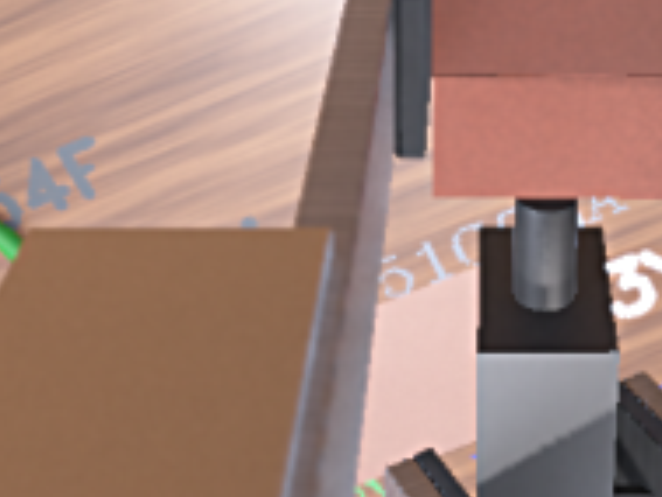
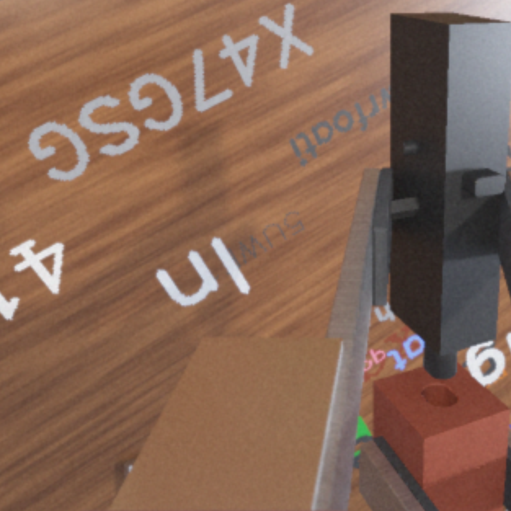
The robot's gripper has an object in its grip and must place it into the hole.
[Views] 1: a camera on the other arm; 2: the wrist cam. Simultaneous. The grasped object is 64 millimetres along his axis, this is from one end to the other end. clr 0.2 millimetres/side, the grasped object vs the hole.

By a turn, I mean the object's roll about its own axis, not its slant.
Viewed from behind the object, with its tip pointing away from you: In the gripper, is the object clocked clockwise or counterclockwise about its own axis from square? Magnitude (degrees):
29° counterclockwise
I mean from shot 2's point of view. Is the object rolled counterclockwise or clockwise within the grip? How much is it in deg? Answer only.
29° counterclockwise
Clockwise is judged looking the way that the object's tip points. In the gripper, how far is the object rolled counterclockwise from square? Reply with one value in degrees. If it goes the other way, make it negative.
29
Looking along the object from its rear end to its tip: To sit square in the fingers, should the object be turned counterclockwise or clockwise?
clockwise
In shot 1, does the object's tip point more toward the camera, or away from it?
toward
